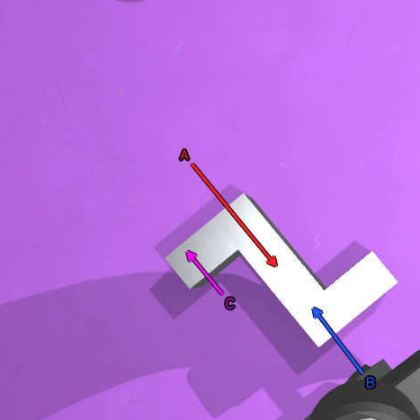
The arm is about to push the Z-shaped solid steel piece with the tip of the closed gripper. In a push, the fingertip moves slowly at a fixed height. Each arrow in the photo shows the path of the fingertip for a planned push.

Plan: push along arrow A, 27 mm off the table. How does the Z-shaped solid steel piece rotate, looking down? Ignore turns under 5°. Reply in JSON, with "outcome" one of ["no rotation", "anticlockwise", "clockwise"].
{"outcome": "no rotation"}
